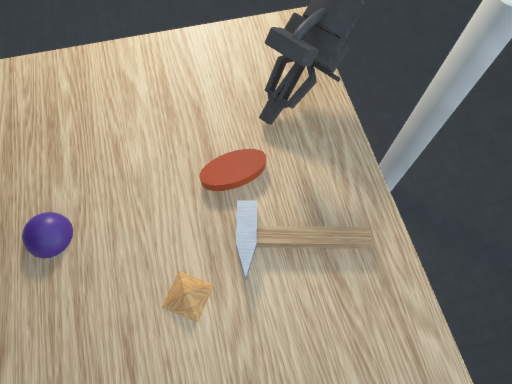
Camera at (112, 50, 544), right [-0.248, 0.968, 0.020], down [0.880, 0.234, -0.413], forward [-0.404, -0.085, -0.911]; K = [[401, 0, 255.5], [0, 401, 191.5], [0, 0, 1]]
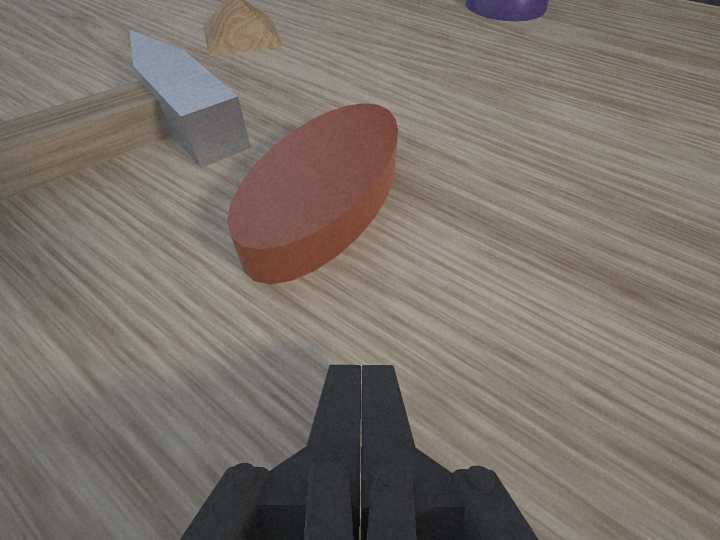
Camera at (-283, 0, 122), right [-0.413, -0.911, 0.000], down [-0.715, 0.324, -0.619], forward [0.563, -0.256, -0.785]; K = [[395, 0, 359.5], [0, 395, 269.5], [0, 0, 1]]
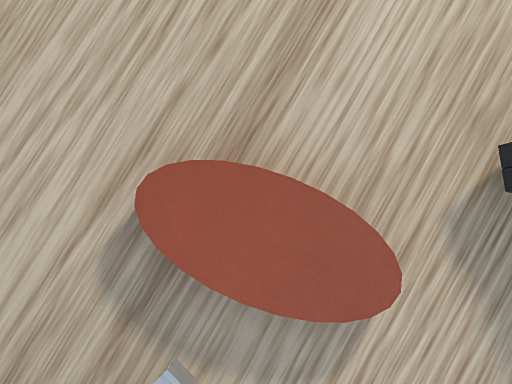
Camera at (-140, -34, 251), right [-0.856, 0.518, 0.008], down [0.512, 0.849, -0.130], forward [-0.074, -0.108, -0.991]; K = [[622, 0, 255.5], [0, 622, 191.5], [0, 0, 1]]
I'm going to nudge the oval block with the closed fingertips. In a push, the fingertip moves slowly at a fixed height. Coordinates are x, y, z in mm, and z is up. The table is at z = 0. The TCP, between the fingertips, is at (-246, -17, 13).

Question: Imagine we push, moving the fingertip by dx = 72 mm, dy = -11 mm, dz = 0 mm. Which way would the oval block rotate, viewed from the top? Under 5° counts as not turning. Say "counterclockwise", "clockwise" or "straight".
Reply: clockwise

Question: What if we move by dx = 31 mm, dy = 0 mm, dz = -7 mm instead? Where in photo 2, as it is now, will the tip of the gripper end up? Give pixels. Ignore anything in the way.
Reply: (323, 323)

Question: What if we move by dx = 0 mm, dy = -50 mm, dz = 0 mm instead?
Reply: (507, 332)
